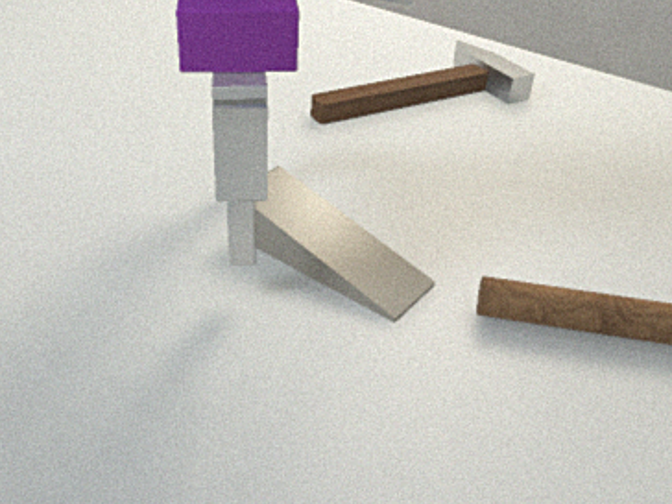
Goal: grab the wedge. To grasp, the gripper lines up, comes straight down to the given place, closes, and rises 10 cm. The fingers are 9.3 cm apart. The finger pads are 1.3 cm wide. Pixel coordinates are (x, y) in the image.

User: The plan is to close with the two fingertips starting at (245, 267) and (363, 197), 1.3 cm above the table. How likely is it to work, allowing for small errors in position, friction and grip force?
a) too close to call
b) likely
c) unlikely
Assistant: b
